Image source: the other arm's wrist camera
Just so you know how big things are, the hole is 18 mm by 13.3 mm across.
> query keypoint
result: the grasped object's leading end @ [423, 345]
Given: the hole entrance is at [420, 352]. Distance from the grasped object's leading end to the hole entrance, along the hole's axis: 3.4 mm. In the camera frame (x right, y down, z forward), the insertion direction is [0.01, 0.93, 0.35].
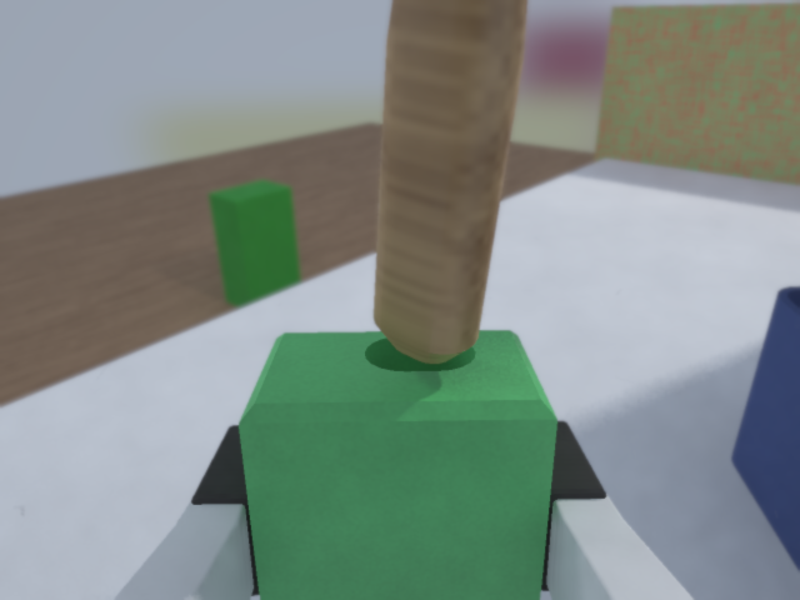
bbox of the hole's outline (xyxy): [365, 335, 475, 371]
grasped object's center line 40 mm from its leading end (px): [451, 71]
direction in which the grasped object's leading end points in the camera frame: [-0.06, 0.84, 0.53]
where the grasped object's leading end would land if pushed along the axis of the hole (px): [423, 365]
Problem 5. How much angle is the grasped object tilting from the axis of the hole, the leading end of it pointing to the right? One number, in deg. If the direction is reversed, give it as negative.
-5
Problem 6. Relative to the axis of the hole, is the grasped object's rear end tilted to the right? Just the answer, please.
yes
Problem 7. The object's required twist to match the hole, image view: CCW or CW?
CCW
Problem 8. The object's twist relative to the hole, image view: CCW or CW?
CW
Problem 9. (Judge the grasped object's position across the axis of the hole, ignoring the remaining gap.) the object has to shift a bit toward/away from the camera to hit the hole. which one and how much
away, 5 mm
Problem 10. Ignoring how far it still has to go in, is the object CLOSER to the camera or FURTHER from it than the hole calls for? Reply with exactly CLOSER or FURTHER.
CLOSER
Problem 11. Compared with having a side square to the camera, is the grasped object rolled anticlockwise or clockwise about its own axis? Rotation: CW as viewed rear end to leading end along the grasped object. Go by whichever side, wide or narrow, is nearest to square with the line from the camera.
clockwise
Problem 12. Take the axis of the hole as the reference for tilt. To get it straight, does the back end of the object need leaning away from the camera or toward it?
Away from the camera
